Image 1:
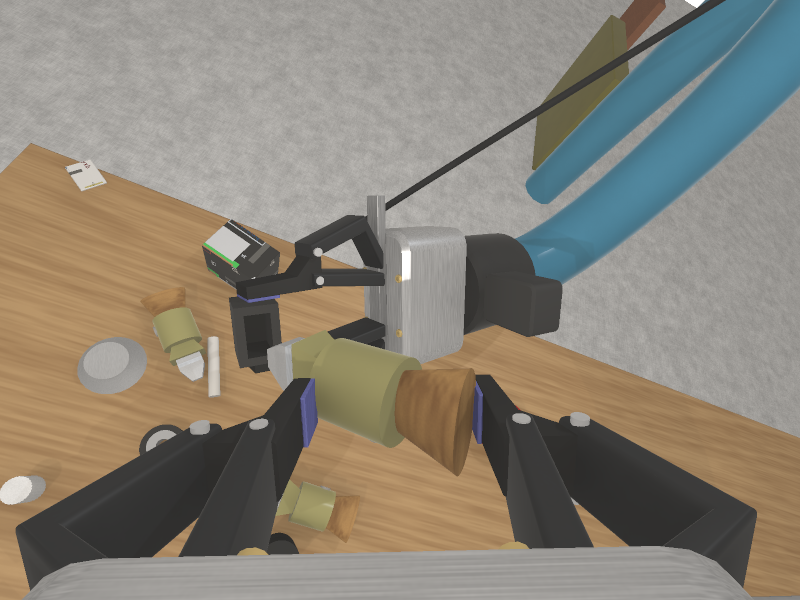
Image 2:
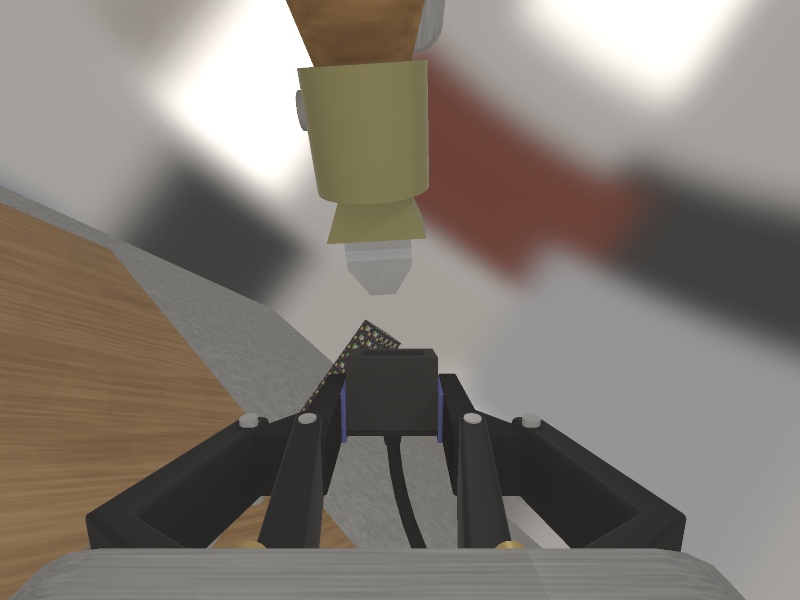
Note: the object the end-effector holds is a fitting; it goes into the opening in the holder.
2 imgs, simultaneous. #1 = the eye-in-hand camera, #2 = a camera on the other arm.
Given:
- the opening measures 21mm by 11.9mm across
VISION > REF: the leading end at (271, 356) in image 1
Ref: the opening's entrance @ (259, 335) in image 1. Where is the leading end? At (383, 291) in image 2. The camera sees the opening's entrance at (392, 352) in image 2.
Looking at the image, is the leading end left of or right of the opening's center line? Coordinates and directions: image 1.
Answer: right

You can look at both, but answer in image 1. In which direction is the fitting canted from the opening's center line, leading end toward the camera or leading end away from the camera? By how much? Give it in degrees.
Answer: 14° toward

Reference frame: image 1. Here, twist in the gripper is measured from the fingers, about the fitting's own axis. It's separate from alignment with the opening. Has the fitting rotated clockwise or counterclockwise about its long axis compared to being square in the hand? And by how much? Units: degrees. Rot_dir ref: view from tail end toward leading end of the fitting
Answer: 5° clockwise

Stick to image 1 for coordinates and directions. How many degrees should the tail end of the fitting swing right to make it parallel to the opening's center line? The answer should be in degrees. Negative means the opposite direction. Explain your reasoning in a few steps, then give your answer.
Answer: Leading end at (271, 356)
50 mm back along its center line: (366, 389)
If it were straight, that would be at (299, 409)
The difference has a component of 72.3 px right
At about 3.01 px/mm, that's 72.3 / 3.01 = 24.0 mm
Its tail end leans asin(24.0 / 50) = 29° that way, so its leading end points left
Final answer: -29

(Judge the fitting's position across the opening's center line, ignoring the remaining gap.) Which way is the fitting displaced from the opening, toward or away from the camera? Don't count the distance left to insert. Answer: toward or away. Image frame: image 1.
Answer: away

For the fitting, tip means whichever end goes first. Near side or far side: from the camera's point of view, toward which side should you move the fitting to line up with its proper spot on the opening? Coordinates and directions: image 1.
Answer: Near side

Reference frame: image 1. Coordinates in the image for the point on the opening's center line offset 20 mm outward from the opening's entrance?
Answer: (266, 349)

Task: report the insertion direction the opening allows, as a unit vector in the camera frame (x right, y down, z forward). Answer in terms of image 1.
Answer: [-0.46, -0.21, 0.86]

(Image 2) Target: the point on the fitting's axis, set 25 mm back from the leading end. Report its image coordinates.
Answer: (376, 220)

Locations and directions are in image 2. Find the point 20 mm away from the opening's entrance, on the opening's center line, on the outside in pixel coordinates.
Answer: (392, 294)

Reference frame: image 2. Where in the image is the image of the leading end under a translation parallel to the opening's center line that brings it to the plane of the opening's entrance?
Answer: (383, 353)

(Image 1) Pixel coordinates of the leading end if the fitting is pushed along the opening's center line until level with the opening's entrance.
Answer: (264, 341)

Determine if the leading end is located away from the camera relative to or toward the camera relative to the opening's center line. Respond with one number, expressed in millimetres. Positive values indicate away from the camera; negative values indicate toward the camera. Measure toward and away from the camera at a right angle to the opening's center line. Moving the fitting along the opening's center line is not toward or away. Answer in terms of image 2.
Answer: -1.8

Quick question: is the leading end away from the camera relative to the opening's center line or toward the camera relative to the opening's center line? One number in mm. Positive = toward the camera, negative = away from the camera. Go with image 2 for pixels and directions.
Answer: 1.8

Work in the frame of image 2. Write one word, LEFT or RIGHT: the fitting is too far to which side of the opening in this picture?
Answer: LEFT

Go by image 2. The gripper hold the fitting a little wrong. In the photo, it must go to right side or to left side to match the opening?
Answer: Right side
